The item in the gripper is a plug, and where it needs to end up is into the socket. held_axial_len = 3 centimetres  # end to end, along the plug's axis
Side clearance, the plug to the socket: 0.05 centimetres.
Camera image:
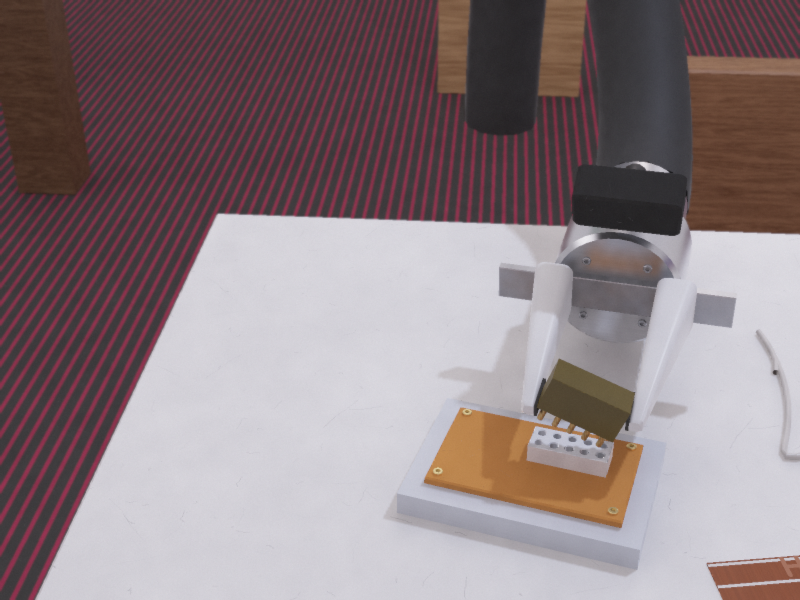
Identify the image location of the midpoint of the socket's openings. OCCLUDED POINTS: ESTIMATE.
x=570, y=443

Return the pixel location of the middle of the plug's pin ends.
x=570, y=426

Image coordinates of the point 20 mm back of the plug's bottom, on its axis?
x=586, y=399

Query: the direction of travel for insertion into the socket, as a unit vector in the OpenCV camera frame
[0.01, 0.85, 0.53]

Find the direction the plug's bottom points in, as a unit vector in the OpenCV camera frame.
[-0.29, 0.73, 0.61]

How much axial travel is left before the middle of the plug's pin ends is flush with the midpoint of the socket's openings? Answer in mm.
12 mm

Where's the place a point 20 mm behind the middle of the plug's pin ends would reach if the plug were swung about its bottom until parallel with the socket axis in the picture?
x=573, y=394

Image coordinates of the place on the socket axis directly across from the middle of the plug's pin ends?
x=572, y=424

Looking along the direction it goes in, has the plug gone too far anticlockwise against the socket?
Yes

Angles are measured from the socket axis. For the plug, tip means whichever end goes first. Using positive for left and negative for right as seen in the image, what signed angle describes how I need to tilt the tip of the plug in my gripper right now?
-18.6°

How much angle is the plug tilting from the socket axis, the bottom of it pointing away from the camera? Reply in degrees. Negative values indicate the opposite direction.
4.6

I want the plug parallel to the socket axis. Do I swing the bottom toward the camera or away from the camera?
Toward

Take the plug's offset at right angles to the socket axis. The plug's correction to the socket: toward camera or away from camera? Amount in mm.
Away from camera, 2 mm.

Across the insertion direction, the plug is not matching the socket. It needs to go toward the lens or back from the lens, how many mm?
Back from the lens, 2 mm.
